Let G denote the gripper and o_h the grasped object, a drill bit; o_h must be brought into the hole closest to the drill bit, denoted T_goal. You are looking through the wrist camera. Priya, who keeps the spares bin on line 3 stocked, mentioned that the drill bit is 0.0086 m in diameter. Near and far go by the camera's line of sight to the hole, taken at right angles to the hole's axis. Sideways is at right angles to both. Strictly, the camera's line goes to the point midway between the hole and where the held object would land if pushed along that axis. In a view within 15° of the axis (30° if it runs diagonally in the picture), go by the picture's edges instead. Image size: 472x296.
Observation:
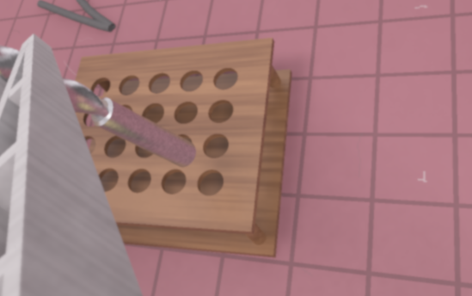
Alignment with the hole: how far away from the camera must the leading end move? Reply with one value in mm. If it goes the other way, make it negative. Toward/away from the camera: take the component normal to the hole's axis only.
-1.7
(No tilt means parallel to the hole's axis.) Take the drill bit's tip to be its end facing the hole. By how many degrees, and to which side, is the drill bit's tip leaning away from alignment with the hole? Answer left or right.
14 degrees, right
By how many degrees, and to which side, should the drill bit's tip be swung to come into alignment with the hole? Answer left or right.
14 degrees, left
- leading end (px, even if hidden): (186, 155)
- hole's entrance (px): (210, 182)
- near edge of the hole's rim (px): (218, 191)
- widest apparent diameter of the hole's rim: 28 px
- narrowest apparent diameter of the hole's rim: 25 px
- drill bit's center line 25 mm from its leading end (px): (135, 128)
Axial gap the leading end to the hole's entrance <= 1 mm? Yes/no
no
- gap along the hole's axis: 18.4 mm
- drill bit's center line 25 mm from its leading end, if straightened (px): (152, 118)
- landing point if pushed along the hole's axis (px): (208, 178)
